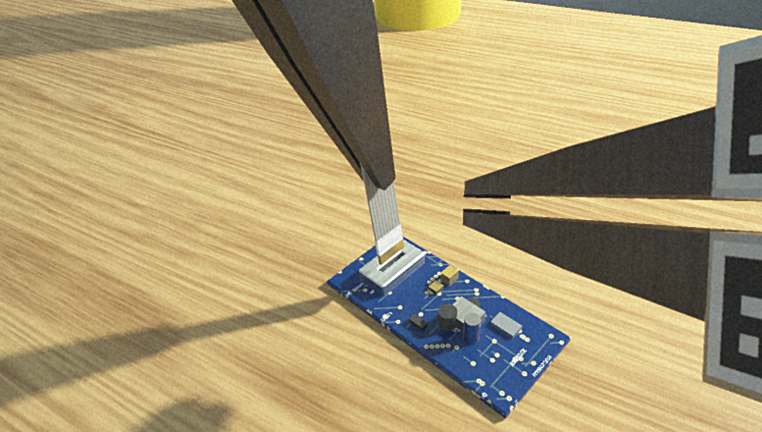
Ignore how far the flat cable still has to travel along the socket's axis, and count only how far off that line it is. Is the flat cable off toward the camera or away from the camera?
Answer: toward the camera
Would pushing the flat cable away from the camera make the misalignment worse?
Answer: No
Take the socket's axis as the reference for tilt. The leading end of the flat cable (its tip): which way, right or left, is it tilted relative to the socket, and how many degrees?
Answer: Right, 4.2°
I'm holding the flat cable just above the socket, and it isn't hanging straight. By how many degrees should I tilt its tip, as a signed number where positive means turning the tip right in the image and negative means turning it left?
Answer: -4.2°
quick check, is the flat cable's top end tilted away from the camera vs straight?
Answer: yes
